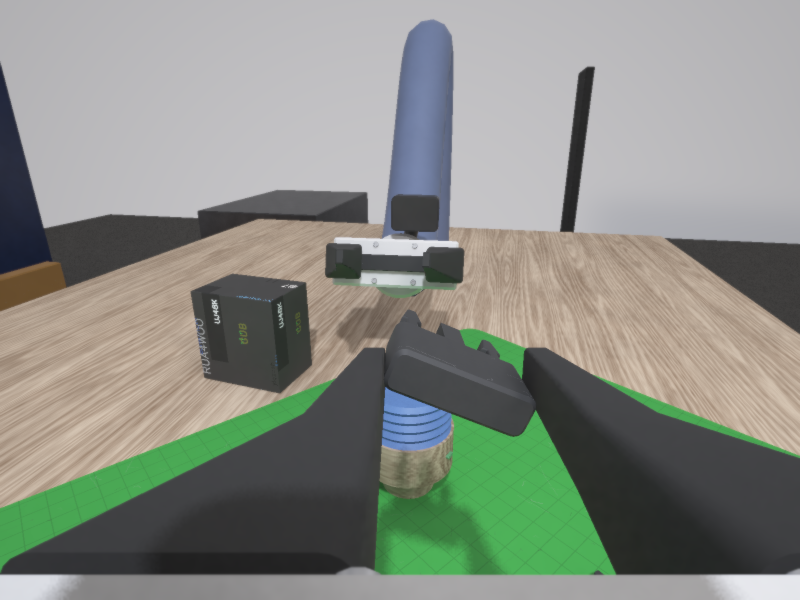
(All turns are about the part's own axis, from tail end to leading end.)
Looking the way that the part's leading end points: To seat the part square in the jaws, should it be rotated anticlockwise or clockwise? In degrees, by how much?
22.7 degrees anticlockwise
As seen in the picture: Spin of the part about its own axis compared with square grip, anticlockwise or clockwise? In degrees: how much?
22.7 degrees clockwise
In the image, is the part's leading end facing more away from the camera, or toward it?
away
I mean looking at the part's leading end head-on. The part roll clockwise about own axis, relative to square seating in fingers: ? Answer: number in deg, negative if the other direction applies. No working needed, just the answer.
-22.7
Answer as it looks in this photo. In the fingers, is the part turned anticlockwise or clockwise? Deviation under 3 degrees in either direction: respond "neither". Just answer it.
clockwise
